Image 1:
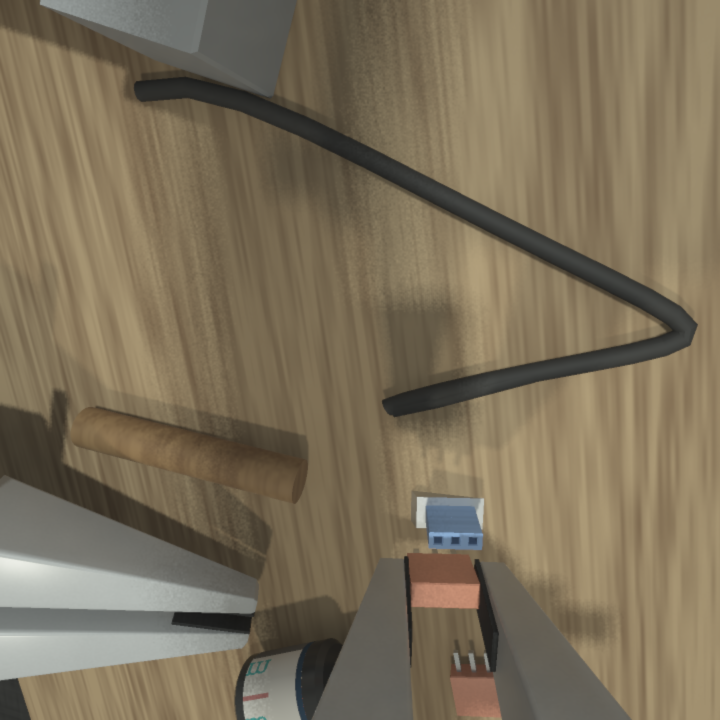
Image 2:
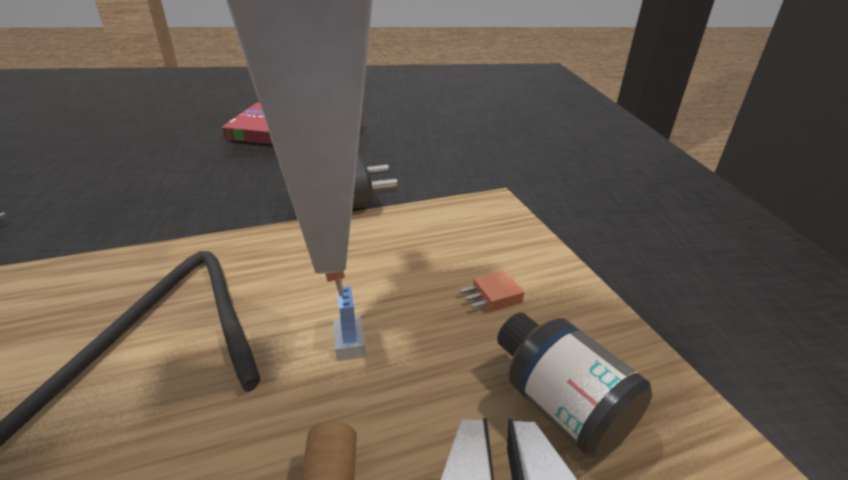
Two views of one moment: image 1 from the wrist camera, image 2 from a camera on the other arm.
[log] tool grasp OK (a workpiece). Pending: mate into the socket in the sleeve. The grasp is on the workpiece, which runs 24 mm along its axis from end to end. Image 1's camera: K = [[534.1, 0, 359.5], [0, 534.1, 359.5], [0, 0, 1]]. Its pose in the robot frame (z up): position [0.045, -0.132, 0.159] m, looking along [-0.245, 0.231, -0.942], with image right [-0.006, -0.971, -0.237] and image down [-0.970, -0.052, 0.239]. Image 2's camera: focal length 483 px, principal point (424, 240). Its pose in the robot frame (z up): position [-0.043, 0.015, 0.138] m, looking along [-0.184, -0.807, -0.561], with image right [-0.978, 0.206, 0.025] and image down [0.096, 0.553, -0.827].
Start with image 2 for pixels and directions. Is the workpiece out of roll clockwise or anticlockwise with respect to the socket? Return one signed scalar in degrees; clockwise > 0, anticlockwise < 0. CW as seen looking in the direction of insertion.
0.7
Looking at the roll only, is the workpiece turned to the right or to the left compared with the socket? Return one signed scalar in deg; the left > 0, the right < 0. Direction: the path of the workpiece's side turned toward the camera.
0.7
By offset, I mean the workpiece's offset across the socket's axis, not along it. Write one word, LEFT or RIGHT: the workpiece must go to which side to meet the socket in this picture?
RIGHT
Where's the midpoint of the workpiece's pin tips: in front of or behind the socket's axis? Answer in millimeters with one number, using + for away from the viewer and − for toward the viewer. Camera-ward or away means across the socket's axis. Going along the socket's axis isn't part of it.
-7
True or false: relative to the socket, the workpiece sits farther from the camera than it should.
False
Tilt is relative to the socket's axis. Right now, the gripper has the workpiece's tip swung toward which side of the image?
Right
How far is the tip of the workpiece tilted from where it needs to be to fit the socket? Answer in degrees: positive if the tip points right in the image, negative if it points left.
+9.1°
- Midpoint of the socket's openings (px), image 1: (455, 541)
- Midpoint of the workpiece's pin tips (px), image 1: (434, 551)
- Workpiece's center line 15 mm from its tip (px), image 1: (440, 578)
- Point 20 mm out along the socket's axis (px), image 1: (464, 585)
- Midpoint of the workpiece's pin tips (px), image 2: (341, 288)
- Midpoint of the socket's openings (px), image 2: (345, 296)
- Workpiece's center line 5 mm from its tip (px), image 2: (337, 276)
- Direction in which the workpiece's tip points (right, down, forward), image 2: [0.17, 0.90, 0.41]
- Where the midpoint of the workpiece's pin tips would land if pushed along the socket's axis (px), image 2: (342, 306)
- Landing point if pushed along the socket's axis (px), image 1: (432, 536)
